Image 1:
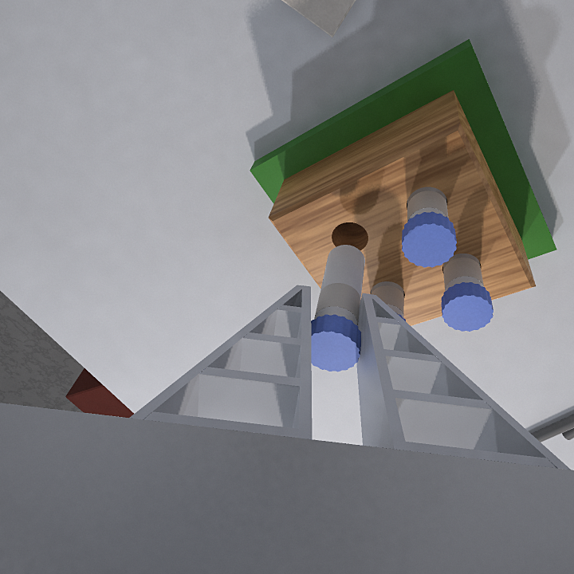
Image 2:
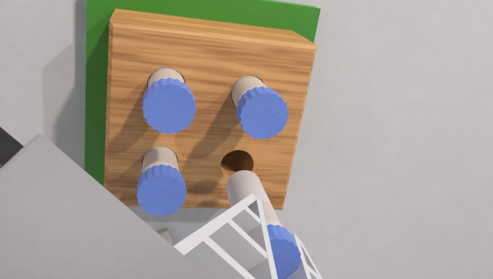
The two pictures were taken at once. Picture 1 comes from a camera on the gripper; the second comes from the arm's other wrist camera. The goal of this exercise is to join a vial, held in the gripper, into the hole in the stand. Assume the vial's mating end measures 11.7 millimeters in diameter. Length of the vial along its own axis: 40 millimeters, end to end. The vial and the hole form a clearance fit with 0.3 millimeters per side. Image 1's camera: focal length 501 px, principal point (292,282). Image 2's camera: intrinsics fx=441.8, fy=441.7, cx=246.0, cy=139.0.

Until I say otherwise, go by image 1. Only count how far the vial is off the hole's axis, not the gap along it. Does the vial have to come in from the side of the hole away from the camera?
No
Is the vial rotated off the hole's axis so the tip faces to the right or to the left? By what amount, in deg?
0.0°
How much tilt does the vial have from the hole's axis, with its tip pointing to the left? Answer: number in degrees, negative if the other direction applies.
0.0
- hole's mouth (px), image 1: (349,237)
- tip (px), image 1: (346,258)
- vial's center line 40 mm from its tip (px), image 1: (331,350)
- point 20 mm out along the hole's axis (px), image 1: (343,274)
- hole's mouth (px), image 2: (237,165)
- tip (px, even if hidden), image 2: (242,184)
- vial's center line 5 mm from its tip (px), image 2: (245,191)
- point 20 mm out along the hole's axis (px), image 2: (248,193)
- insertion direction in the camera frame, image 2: [-0.20, -0.40, 0.90]
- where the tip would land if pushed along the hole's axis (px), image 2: (235,166)
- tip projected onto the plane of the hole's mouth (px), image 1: (350,236)
